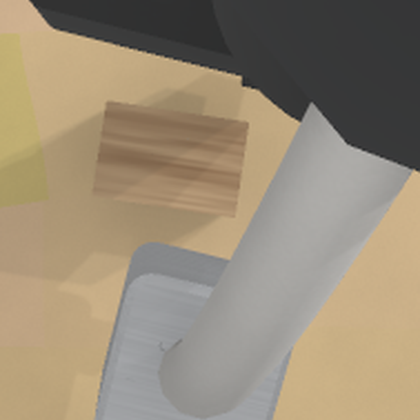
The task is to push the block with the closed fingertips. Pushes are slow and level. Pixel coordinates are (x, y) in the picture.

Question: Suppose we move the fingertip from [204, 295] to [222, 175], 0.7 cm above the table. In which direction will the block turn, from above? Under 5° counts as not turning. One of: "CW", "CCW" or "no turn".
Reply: CCW
